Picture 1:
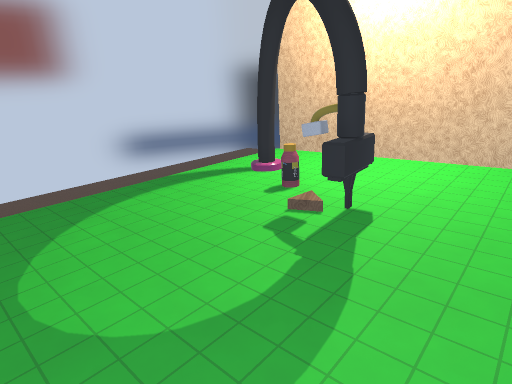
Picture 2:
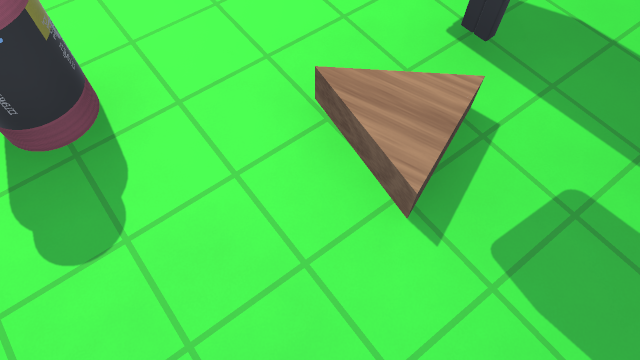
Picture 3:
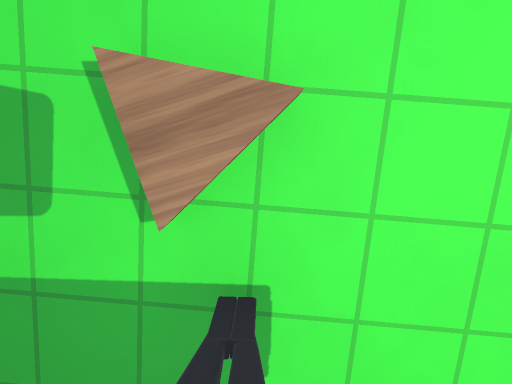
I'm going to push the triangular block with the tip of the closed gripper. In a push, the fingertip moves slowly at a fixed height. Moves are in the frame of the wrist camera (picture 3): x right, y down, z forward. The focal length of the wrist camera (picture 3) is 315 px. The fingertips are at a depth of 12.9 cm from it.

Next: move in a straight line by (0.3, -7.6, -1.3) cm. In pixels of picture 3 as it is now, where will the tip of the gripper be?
(243, 110)

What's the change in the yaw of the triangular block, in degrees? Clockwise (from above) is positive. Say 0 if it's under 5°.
-24
